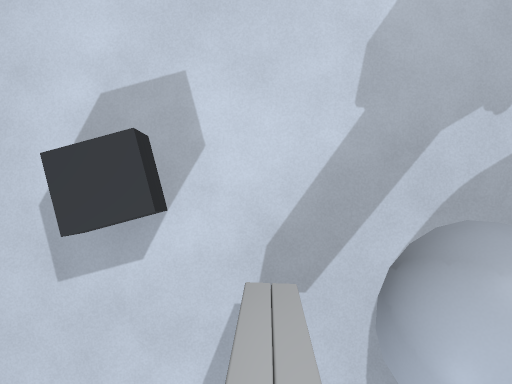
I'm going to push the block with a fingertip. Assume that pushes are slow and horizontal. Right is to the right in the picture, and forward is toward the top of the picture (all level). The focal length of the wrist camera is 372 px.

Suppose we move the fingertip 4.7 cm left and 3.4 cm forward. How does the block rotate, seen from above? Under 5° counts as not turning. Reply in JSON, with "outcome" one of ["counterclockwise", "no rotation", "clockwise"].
{"outcome": "counterclockwise"}

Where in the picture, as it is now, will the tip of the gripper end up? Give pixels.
(129, 194)
